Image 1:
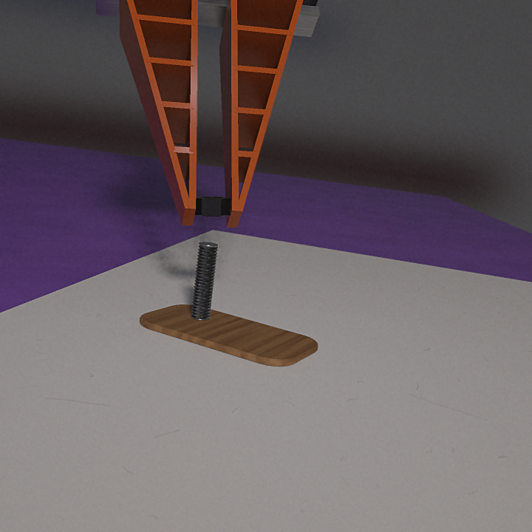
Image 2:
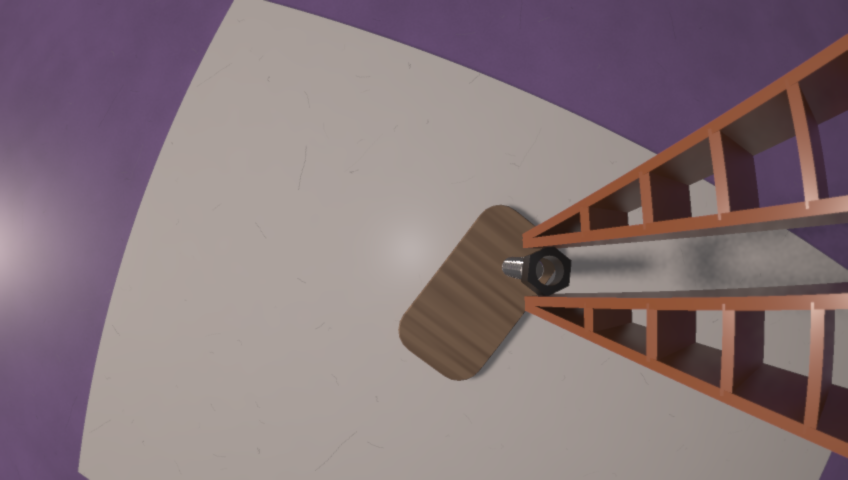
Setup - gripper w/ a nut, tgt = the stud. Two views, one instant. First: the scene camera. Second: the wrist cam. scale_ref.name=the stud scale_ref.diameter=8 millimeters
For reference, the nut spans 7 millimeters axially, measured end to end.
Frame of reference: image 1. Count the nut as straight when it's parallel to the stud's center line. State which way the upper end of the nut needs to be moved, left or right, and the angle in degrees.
Right, 6 degrees

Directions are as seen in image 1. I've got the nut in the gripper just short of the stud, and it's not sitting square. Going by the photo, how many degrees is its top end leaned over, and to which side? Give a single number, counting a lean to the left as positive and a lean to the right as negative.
6°

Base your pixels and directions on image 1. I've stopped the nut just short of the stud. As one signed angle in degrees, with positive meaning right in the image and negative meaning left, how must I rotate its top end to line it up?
6°
